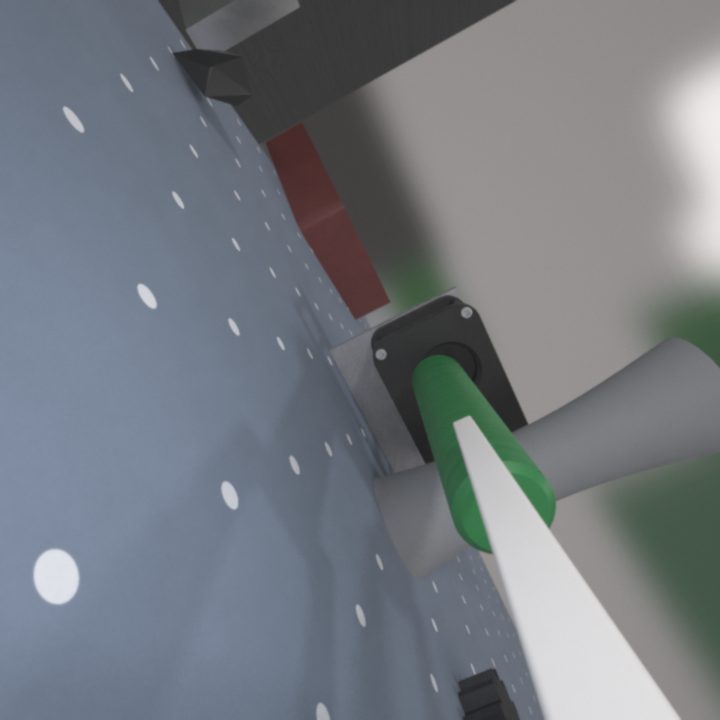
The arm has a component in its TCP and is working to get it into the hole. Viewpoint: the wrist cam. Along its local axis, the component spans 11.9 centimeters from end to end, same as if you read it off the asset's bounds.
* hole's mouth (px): [450, 372]
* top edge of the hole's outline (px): [451, 345]
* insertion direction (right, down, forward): [-0.01, -0.24, 0.97]
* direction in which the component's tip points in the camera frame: [0.02, -0.22, 0.98]
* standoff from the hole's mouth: 17.7 mm
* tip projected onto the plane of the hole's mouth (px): [432, 369]
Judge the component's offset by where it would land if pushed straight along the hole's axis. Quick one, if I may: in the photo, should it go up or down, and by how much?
Down, 1.6 mm
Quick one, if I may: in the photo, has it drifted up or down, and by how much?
Up, 1.6 mm
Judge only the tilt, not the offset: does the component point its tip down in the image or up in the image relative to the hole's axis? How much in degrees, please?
down, 1.4 degrees
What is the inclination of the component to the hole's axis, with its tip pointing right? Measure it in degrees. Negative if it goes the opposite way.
1.6
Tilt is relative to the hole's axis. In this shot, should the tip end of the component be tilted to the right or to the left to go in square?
It should be tilted to the left.
